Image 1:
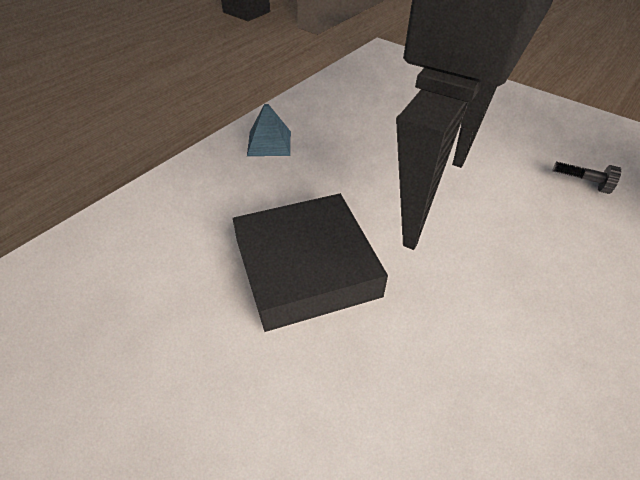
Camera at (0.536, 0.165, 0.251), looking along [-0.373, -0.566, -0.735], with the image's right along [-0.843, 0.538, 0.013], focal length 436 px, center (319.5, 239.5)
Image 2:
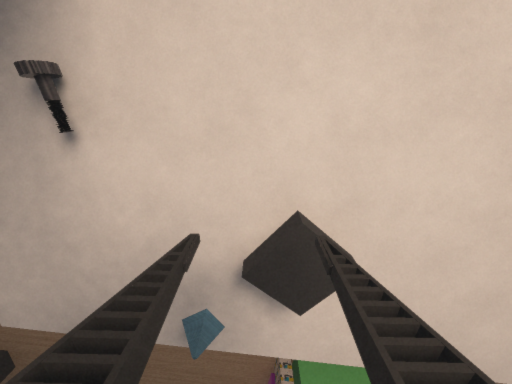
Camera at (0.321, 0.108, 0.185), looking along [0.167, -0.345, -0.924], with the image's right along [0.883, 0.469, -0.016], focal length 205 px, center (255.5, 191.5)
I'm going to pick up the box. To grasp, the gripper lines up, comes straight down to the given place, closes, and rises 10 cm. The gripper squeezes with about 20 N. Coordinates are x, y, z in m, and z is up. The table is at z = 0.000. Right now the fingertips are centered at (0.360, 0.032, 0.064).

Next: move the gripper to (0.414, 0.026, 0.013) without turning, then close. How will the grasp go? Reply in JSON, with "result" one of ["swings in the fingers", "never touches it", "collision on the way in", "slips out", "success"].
{"result": "slips out"}

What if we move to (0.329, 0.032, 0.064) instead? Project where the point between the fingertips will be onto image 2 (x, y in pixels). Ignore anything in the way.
(217, 220)

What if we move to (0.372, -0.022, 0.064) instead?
(238, 293)

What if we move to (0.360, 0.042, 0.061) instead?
(264, 225)
